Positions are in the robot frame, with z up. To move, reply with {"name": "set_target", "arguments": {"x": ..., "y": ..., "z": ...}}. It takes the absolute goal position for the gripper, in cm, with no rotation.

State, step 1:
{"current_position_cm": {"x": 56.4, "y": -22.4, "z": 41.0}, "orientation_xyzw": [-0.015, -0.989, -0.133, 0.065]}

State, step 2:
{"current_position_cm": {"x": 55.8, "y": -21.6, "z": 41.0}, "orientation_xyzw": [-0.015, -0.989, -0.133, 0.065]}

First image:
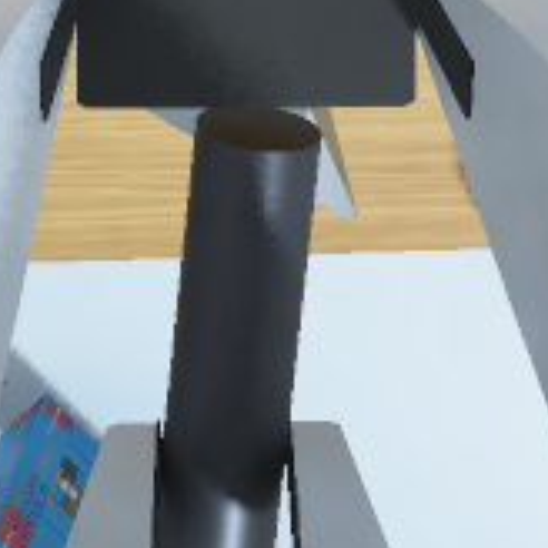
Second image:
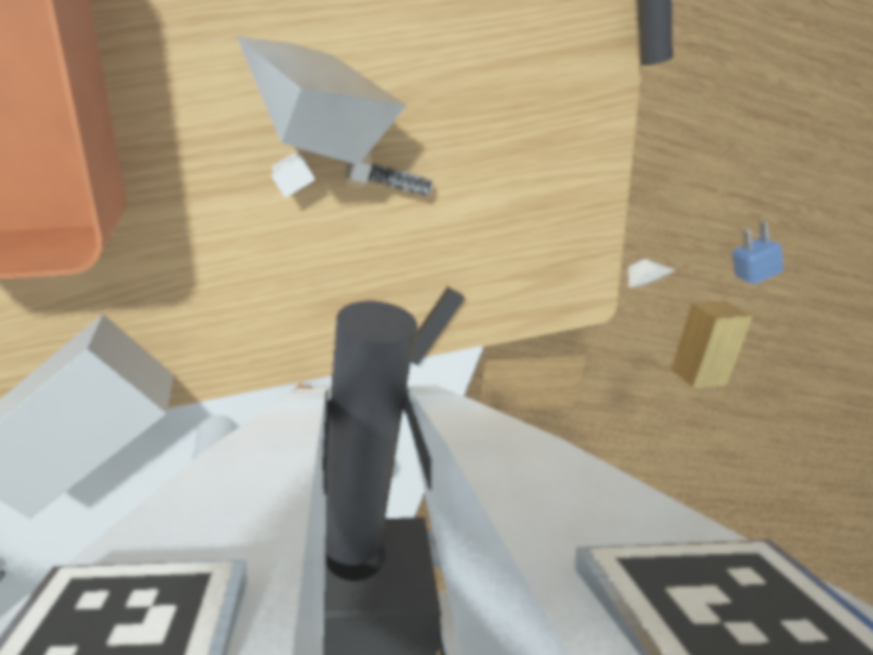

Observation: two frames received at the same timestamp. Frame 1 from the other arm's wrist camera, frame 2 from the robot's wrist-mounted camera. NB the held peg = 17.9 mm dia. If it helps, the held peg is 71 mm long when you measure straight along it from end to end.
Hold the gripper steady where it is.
{"name": "set_target", "arguments": {"x": 55.8, "y": -21.6, "z": 41.0}}
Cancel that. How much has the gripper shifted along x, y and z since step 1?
{"x": -0.6, "y": 0.8, "z": 0.0}
